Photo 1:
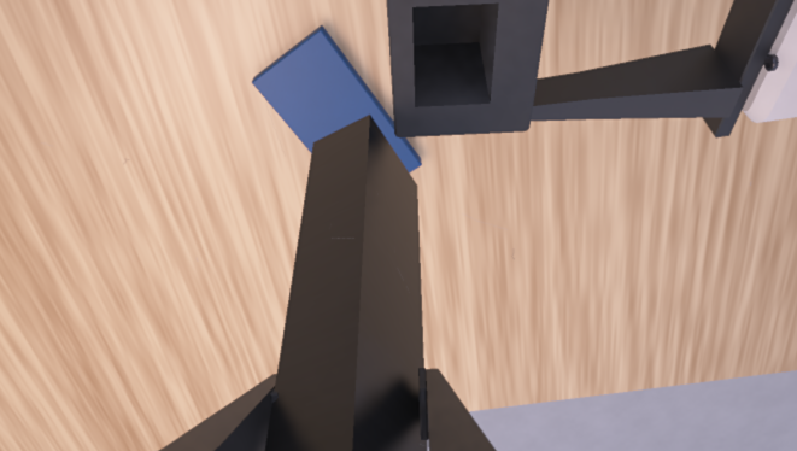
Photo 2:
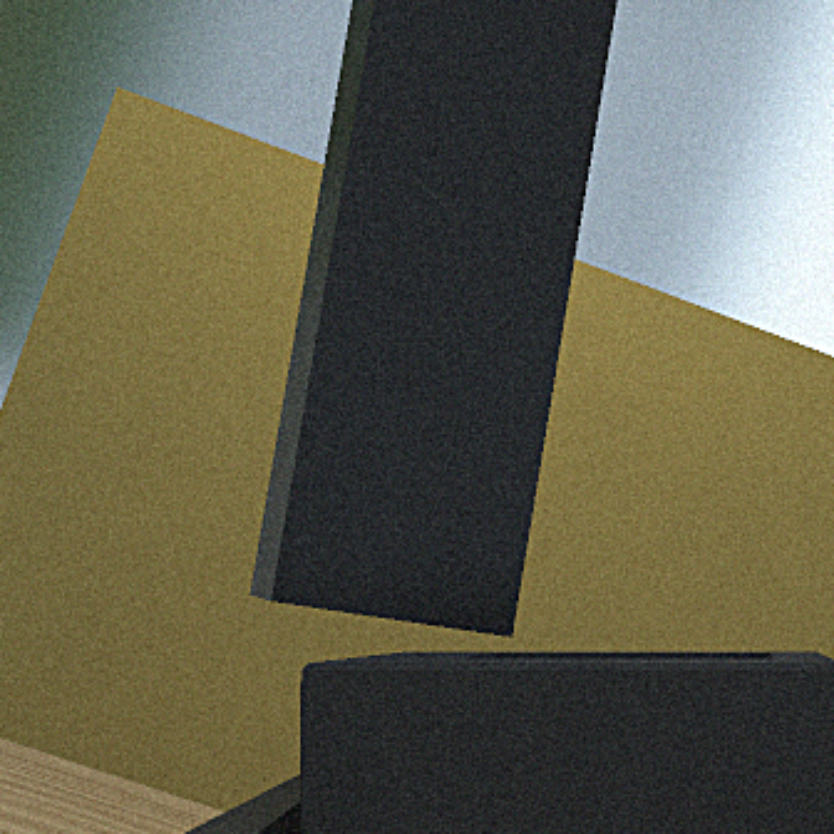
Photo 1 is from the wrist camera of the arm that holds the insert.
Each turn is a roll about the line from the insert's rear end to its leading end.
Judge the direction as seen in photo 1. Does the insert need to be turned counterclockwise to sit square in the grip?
no
